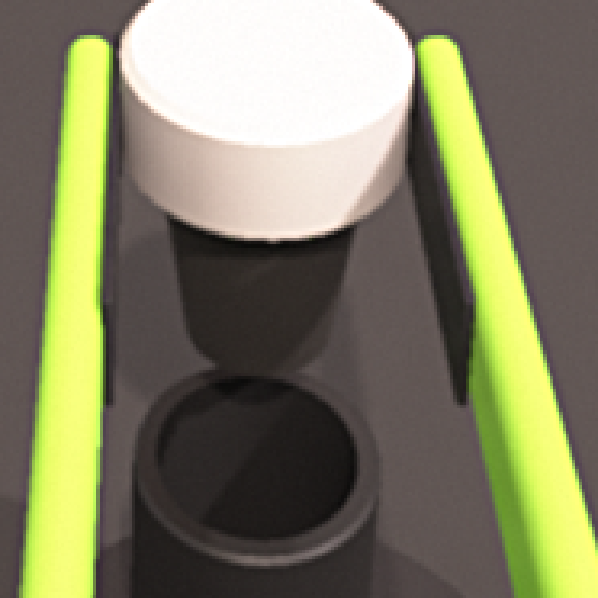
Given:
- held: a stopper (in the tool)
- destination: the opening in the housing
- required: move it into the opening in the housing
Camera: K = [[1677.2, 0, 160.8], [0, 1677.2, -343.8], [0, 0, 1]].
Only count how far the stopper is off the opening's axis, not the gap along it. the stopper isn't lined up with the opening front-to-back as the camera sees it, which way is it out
back, away from the camera

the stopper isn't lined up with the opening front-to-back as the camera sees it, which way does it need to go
forward, toward the camera
